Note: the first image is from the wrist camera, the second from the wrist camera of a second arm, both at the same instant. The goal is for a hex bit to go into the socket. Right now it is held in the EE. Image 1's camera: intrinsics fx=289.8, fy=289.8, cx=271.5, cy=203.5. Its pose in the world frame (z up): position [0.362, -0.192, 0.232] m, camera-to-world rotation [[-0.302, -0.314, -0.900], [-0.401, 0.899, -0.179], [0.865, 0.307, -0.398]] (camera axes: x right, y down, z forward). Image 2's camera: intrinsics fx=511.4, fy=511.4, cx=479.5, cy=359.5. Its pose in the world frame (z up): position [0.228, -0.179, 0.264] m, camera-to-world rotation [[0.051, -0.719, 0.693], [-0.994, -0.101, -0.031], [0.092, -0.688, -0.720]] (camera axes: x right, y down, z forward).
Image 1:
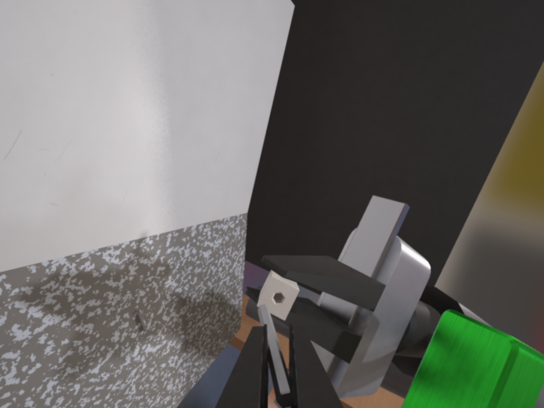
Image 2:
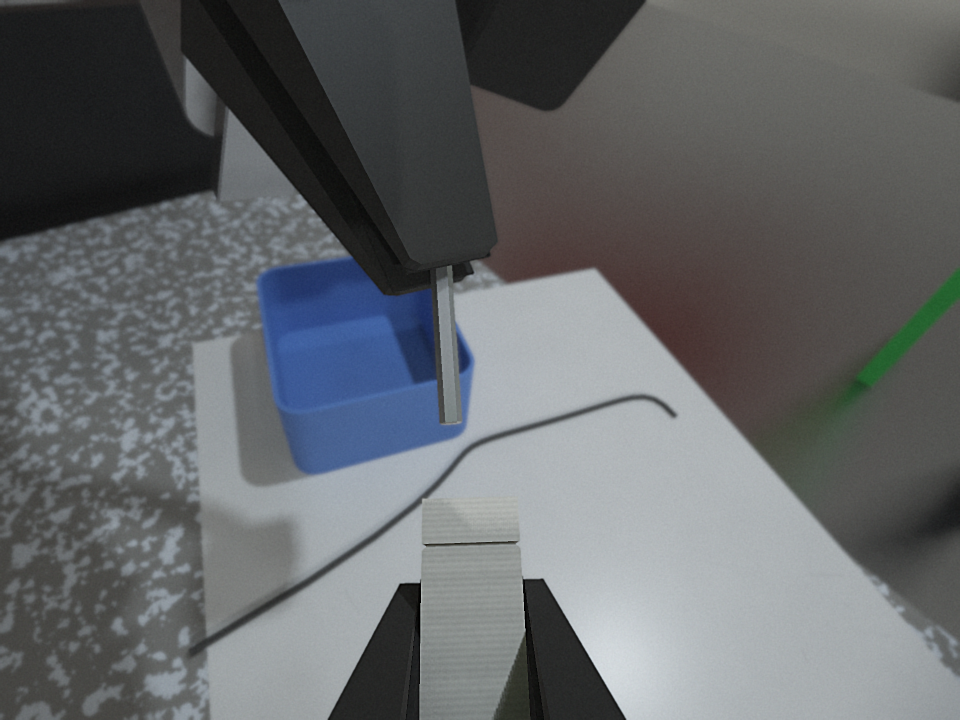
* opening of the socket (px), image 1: (278, 298)
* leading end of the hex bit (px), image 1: (263, 308)
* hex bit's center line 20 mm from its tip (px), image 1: (271, 343)
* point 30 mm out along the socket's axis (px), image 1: (279, 328)
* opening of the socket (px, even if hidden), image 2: (470, 502)
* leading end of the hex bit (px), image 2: (451, 424)
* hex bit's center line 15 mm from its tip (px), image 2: (444, 324)
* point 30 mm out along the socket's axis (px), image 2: (465, 298)
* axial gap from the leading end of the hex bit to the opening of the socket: 11.7 mm
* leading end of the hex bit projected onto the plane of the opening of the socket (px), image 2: (451, 506)
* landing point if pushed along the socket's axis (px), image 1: (264, 299)
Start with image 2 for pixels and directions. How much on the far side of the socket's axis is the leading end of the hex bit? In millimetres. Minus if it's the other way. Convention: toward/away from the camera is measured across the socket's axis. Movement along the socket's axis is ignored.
4.1
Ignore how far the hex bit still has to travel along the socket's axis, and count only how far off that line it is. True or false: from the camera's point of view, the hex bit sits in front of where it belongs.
False
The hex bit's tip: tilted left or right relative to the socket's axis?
right
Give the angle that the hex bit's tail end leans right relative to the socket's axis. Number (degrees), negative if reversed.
-3
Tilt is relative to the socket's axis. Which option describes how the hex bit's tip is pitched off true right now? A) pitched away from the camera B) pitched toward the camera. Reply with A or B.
A
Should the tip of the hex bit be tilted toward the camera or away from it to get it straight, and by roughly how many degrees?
Toward the camera, 11°
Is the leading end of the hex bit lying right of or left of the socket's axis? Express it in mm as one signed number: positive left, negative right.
2.4
